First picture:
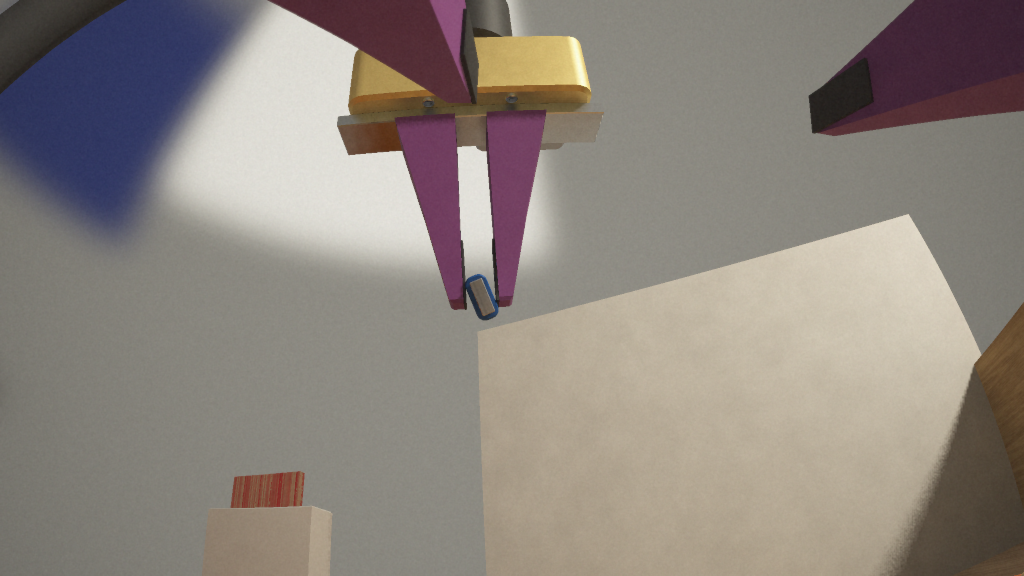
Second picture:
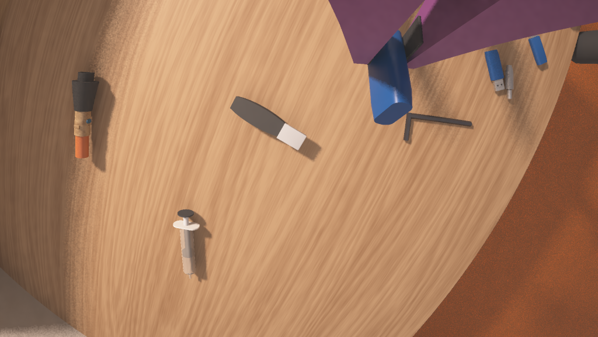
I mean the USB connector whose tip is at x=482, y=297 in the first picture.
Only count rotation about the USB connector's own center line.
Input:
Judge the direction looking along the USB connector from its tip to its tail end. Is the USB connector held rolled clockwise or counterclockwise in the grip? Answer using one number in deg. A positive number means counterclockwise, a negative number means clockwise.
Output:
19

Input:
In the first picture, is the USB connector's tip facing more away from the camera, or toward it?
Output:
toward

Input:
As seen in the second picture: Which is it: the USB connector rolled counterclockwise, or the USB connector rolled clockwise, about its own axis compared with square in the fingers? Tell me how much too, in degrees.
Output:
19 degrees clockwise

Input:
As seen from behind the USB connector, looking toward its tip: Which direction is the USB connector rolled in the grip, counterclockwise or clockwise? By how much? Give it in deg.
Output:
19 degrees clockwise

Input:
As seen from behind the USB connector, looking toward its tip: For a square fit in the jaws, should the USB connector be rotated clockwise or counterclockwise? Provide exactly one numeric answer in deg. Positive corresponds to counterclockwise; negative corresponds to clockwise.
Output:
19
